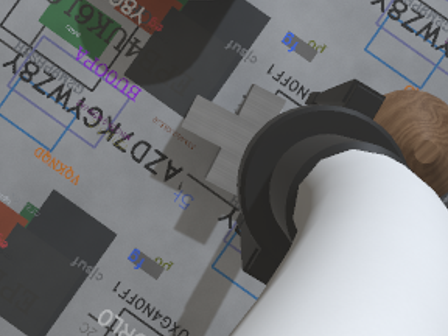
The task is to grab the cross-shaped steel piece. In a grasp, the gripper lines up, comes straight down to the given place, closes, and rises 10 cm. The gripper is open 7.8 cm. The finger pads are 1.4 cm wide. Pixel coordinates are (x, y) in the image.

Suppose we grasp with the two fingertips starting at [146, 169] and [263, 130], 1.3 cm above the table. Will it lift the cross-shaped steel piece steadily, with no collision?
No
